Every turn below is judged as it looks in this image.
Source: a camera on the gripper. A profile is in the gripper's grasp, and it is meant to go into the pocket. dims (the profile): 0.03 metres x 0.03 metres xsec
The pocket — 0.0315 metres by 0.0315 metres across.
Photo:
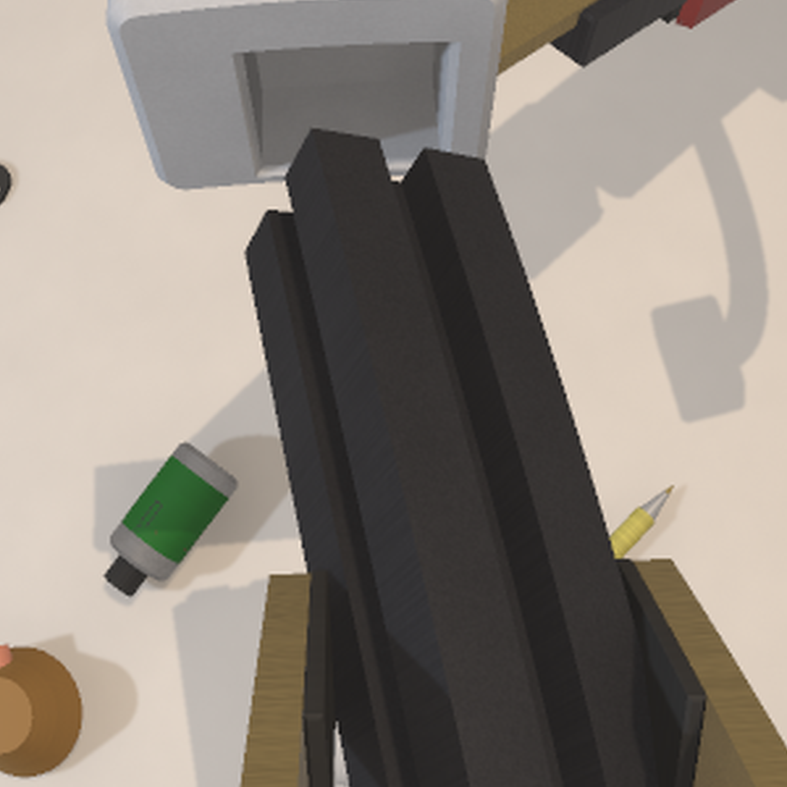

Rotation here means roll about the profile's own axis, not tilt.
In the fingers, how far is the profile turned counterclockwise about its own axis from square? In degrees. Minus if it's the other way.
-26
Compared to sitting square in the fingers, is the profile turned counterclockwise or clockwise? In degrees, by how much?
26° clockwise
